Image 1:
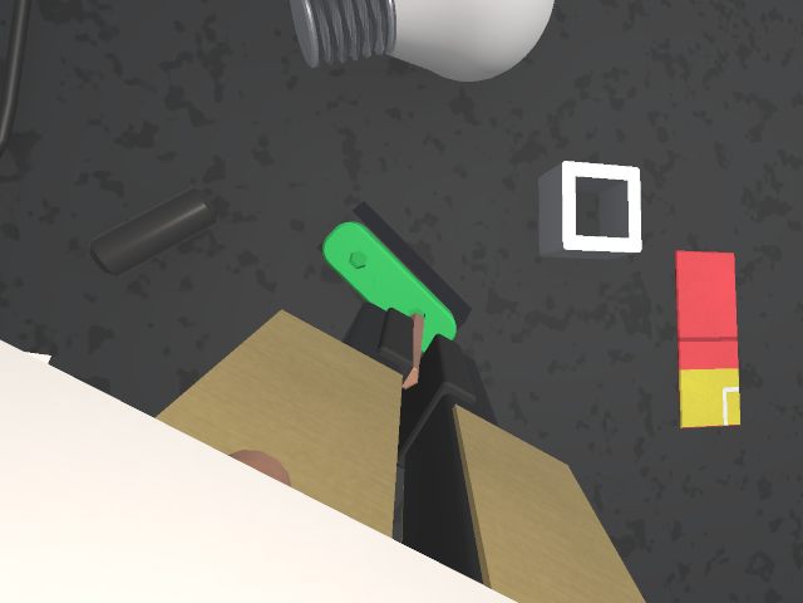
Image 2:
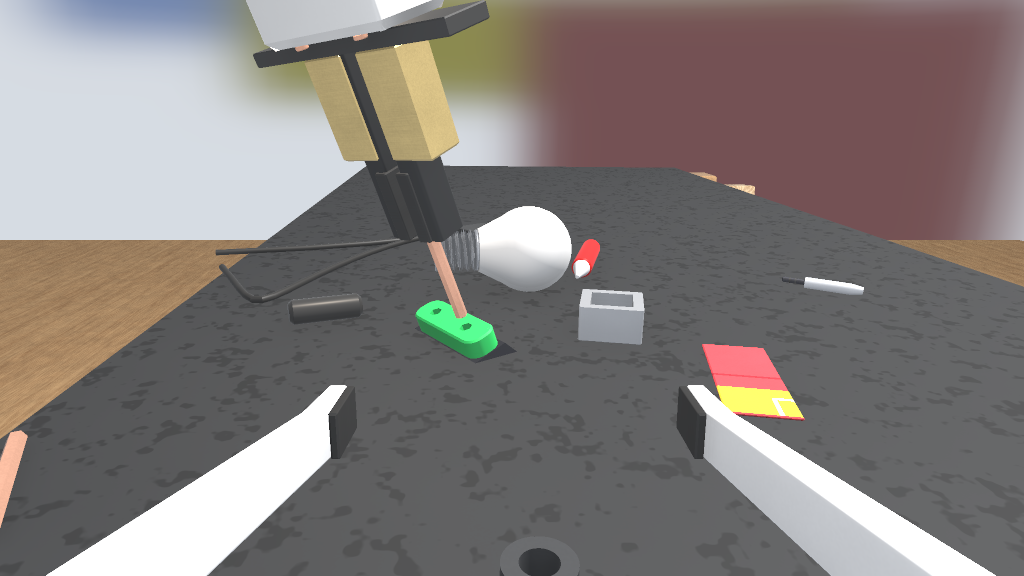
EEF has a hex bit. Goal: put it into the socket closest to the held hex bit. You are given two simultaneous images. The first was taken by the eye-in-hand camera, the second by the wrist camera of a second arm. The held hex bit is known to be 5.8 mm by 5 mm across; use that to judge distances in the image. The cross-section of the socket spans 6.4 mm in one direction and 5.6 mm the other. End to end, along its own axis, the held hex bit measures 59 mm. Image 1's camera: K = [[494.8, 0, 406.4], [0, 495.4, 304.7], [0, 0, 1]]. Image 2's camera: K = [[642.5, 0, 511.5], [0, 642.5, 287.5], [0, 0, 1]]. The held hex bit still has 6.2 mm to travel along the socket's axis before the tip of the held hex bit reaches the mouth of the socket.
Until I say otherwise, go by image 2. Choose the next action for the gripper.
Tilt the hex bit's tail end 3 degrees to the near side, pivoting on its tip. Turn it 15 degrees clockwise, as seen from its tail end. Then slide it straight in.
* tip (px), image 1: [416, 321]
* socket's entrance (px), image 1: [416, 316]
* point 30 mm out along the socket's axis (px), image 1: [415, 341]
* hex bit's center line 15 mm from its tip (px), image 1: [414, 331]
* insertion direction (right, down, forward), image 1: [0.03, -0.20, 0.98]
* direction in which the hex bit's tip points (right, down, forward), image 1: [0.06, -0.16, 0.99]
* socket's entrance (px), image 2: [465, 326]
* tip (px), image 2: [461, 315]
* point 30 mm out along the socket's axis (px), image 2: [446, 272]
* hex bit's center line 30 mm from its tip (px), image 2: [440, 259]
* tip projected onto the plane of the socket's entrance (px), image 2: [465, 326]
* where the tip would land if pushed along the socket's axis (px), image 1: [416, 316]
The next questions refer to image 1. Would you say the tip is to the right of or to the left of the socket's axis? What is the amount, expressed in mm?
0 mm
